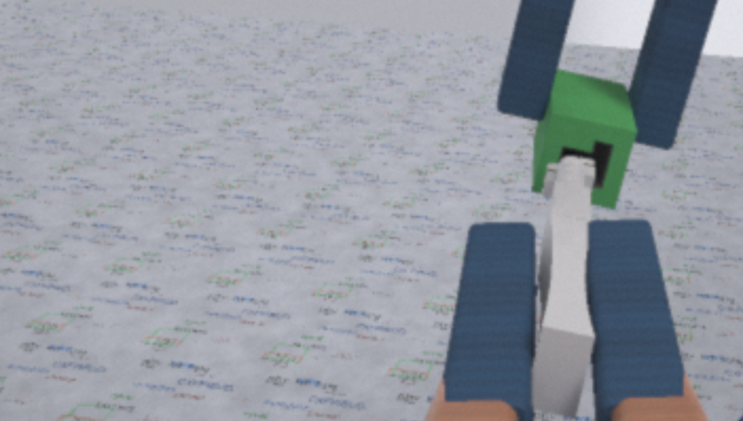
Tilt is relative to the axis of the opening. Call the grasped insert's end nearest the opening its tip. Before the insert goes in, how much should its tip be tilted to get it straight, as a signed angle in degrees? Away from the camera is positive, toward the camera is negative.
-5°
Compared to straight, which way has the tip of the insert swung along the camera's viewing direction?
Away from the camera
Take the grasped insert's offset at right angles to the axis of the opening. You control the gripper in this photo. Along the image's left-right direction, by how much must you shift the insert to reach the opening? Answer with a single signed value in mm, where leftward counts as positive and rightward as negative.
-2.8 mm
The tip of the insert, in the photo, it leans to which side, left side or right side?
right
